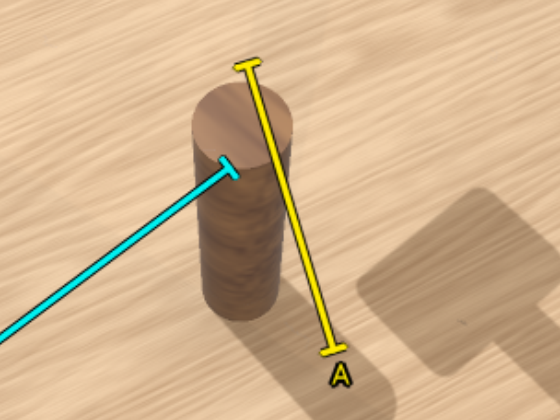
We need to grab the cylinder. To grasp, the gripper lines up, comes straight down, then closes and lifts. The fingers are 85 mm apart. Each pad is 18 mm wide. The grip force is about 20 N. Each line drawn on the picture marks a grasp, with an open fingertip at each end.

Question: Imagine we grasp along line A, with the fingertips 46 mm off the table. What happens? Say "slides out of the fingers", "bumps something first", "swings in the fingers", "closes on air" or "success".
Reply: success
